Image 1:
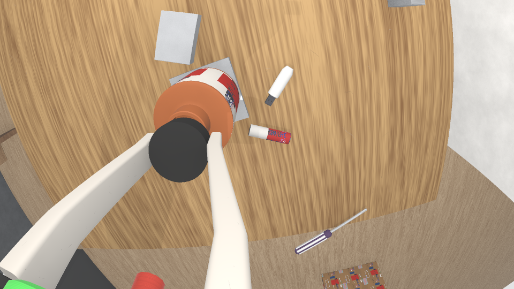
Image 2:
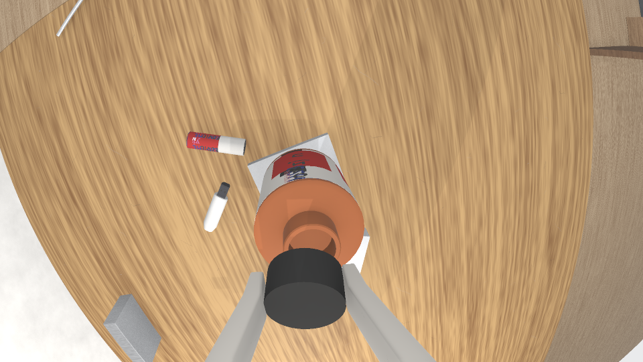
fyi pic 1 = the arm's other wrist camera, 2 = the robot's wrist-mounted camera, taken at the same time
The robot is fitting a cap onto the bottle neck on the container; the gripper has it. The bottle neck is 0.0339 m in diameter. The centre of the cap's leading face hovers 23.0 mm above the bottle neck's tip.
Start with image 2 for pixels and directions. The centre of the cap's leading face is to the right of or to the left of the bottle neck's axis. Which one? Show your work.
Leading end at (305, 274), bottle neck at (312, 250)
Gap along the axis ≈ 23.0 mm
Pushed straight on, it lands at (302, 250)
Its miss has a component of 9.7 px to the left
Scale that way ≈ 1.73 px/mm
Offset = 9.7 / 1.73 = 5.6 mm
So: left
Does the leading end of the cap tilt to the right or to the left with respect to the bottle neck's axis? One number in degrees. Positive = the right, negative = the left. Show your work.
Leading end at (305, 274)
20 mm back along its center line: (304, 305)
If it were straight, that would be at (307, 299)
The difference has a component of 3.8 px to the left
At about 2.16 px/mm, that's 3.8 / 2.16 = 1.8 mm
Its rear end leans asin(1.8 / 20) = 5° that way, so its leading end points to the right
So: 5
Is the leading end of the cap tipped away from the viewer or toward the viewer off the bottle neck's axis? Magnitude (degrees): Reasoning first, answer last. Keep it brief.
If it were straight, the cap would be seen about 36° from end-on
It's seen about 48° from end-on
Its rear end leans 48 - 36 = 12° away from the viewer, so its leading end points toward the viewer
So: toward, 12°
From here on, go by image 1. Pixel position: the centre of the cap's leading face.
(184, 144)
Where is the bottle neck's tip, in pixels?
(185, 131)
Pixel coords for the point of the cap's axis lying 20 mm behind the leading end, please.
(178, 152)
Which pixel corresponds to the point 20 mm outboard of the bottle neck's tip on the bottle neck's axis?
(178, 142)
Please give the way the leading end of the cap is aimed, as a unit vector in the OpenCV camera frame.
[-0.08, -0.23, 0.97]
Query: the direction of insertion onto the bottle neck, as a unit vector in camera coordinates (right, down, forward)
[0.00, -0.43, 0.90]
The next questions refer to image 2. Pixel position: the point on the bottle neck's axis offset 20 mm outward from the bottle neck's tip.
(315, 270)
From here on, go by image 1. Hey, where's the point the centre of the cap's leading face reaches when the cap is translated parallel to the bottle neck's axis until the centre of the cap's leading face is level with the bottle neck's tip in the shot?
(192, 132)
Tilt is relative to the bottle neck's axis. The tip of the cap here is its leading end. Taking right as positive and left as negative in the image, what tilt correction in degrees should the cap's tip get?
5°
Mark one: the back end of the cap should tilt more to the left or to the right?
left
